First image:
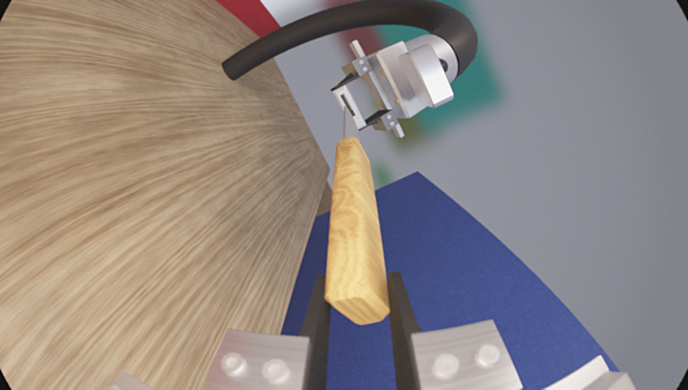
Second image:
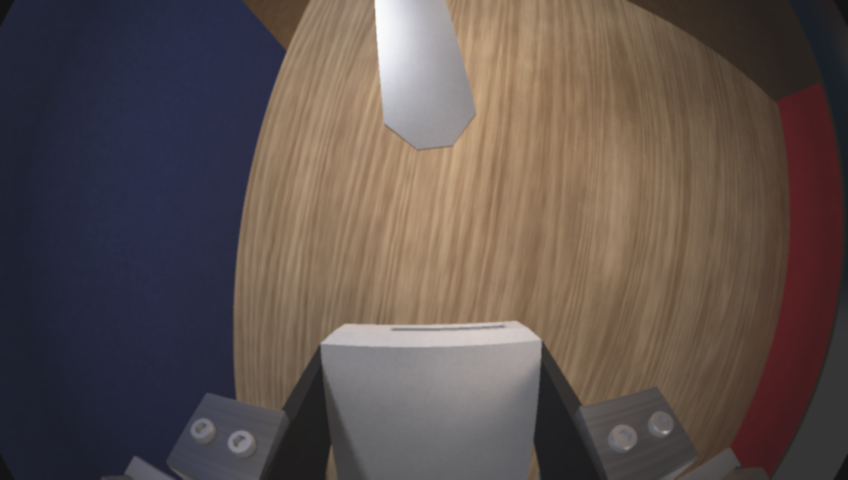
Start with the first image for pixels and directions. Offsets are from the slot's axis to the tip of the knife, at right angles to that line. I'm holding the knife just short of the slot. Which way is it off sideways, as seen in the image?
Right.
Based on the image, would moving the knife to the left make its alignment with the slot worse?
No
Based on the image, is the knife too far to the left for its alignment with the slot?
No
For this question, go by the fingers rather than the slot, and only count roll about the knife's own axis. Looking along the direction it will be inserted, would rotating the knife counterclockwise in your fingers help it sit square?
No
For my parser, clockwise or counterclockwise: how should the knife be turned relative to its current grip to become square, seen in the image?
clockwise
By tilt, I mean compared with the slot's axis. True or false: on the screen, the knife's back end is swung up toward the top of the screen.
False
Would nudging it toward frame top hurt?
No
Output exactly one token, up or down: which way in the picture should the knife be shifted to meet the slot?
up
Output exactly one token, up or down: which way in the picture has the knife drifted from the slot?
down
